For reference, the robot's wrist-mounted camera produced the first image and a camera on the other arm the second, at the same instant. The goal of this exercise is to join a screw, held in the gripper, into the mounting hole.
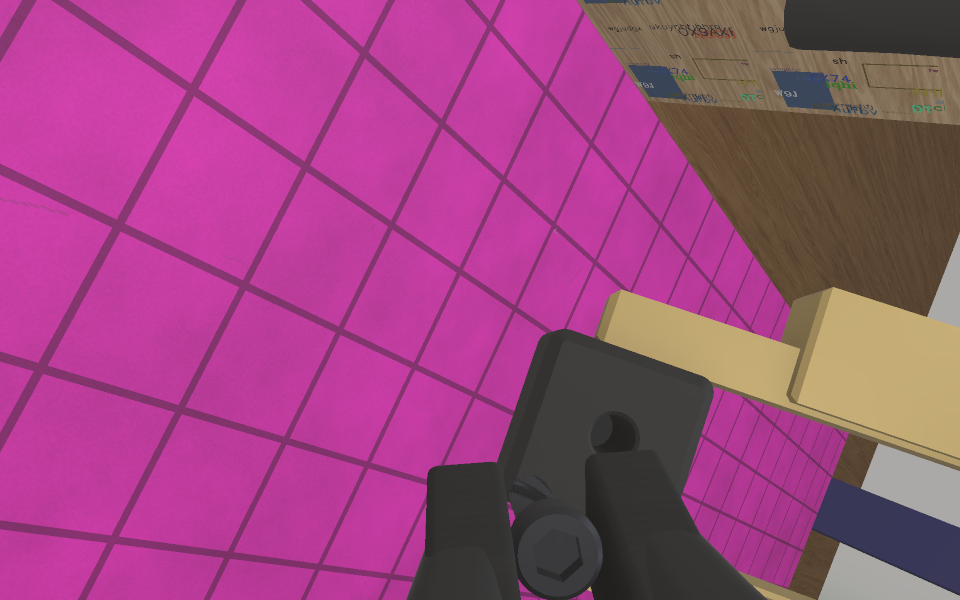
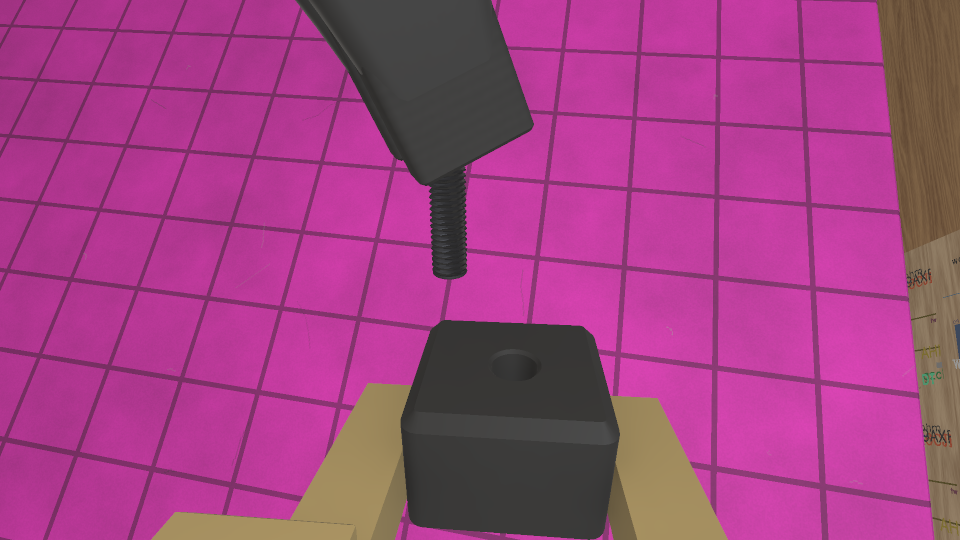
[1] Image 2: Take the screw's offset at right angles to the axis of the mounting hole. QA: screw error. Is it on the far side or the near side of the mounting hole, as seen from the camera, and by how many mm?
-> Far side, 12 mm
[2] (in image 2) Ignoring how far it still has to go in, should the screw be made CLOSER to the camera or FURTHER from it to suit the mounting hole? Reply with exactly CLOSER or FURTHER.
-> CLOSER
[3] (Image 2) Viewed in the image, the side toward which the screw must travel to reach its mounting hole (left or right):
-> Right
